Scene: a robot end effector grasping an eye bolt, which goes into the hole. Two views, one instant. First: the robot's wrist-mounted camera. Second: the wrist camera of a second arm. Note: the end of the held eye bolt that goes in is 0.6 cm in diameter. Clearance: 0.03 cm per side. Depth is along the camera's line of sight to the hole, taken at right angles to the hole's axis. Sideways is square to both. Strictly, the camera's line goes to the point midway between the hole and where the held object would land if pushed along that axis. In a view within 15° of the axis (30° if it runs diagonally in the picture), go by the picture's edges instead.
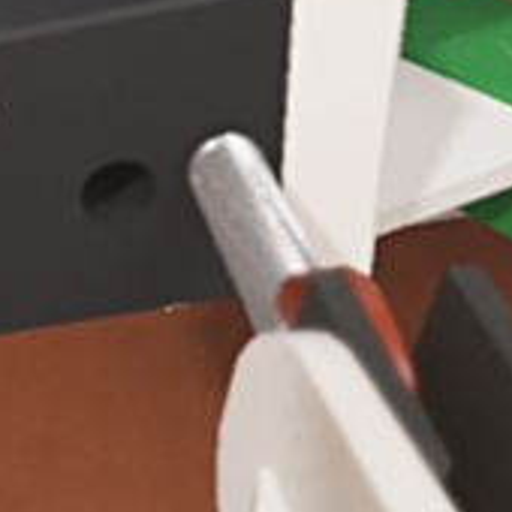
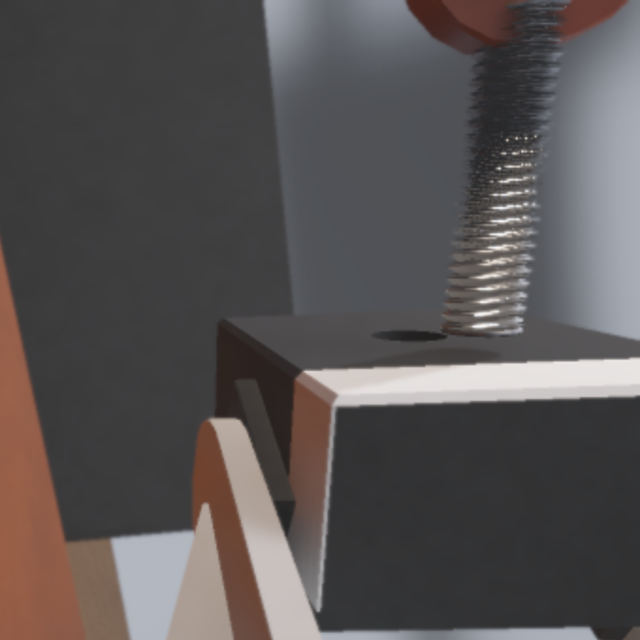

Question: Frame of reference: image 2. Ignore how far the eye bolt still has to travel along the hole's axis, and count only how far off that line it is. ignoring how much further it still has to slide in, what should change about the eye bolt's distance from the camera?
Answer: make it farther
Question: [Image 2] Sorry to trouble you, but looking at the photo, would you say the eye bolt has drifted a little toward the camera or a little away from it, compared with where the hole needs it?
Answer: toward
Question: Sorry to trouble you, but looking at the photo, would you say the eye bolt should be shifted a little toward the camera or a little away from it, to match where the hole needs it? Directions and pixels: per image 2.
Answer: away
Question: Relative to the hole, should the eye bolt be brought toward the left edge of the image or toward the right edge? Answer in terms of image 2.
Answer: It should be brought toward the left edge.
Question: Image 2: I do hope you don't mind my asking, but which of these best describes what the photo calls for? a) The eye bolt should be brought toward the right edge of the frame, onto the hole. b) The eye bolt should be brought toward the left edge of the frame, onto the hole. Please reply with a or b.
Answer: b
